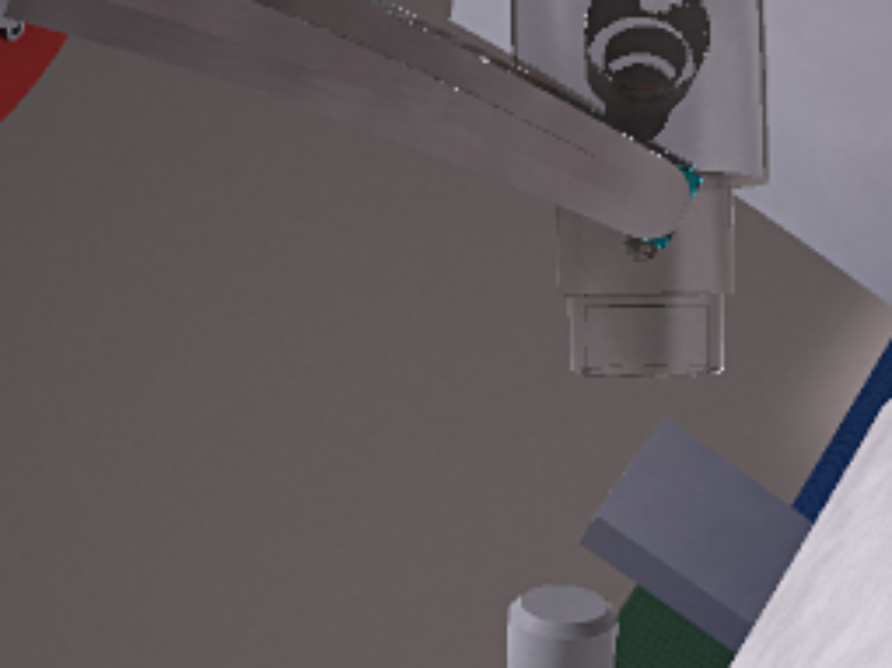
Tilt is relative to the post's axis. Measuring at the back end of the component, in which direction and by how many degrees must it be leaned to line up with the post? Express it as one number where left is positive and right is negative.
-6°
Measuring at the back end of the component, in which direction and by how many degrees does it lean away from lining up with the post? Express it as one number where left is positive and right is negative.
+6°
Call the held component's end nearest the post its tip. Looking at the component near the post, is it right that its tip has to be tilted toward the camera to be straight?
No
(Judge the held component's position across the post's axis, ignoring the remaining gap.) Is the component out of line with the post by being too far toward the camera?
No
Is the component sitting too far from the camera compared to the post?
Yes
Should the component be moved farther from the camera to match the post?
No
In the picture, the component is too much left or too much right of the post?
Too much right
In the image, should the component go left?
Yes
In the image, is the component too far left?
No
